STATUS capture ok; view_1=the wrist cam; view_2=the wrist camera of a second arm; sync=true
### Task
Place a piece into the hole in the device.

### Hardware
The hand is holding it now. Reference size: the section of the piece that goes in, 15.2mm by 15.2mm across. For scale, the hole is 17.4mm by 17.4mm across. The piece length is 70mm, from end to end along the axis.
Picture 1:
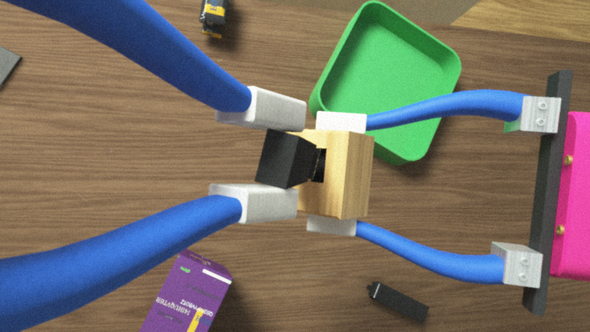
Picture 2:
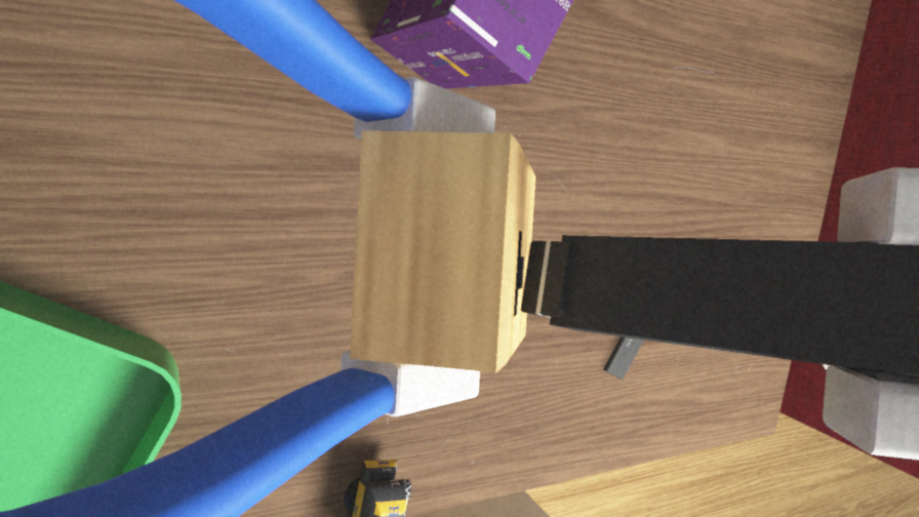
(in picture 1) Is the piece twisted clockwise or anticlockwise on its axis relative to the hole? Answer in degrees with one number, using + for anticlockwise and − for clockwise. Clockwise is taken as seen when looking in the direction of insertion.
-9.5

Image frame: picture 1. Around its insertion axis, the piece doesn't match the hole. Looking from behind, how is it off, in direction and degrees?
Clockwise by 9.5°

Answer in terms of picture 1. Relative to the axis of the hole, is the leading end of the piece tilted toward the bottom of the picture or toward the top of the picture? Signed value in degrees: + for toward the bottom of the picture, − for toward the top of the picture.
-0.4

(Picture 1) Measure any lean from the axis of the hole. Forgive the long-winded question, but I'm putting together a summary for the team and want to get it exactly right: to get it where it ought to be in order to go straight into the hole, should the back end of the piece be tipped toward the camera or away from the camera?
Away

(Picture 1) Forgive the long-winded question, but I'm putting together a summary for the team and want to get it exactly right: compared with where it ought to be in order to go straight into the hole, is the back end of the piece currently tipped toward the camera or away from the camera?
Toward

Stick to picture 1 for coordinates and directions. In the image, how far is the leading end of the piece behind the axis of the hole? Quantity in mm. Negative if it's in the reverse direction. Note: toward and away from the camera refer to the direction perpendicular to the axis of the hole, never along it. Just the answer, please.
1.5

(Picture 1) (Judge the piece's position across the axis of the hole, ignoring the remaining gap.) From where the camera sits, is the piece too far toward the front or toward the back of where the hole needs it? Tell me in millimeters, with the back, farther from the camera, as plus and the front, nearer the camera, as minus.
+1.5 mm

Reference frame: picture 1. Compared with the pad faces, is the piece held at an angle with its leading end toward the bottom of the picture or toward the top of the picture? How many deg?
0.3 degrees up

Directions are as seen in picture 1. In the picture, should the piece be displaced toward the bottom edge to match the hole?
Yes
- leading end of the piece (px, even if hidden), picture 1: (303, 160)
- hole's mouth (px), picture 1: (310, 164)
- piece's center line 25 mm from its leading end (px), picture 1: (296, 160)
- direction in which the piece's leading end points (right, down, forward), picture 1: [0.16, -0.03, 0.99]
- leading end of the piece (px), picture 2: (542, 281)
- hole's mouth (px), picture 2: (520, 273)
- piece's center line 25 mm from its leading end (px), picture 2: (654, 291)
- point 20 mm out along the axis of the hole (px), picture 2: (614, 279)
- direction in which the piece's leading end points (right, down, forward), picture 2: [-0.77, -0.06, 0.64]
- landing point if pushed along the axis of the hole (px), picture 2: (520, 280)
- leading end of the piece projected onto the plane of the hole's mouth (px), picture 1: (308, 161)

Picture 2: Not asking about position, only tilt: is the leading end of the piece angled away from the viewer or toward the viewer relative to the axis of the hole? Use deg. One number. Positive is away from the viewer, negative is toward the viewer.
28.4

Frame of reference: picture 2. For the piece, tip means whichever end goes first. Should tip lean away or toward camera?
toward
